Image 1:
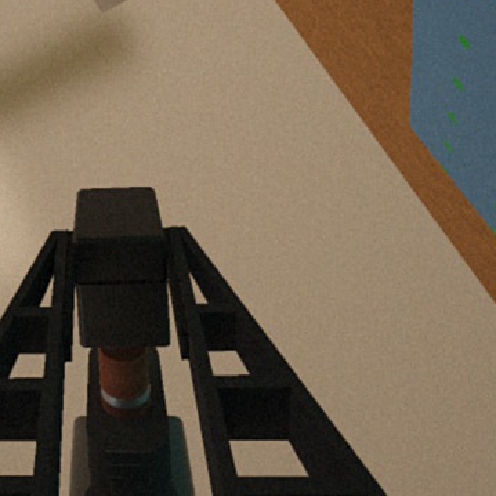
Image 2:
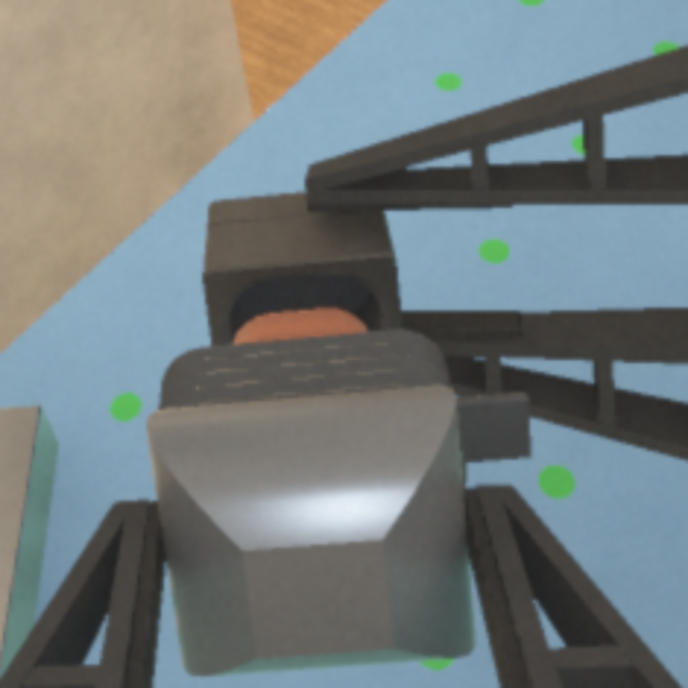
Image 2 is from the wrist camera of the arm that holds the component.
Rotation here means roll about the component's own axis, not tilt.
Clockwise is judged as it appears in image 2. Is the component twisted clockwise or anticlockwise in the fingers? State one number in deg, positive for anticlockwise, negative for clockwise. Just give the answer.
3
